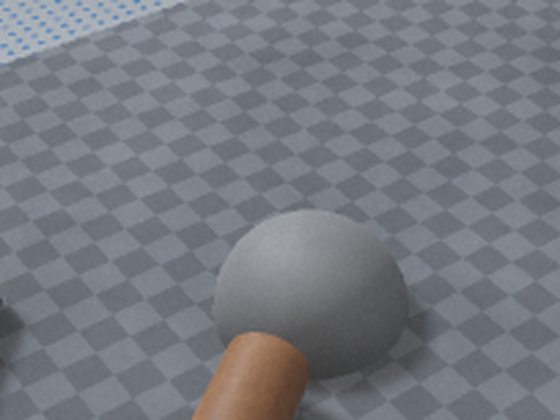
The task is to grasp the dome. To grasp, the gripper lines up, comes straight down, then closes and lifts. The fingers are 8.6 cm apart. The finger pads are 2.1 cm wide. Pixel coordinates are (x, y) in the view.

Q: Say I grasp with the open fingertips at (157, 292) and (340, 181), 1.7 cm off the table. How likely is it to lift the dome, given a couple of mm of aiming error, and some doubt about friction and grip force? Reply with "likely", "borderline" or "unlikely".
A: unlikely
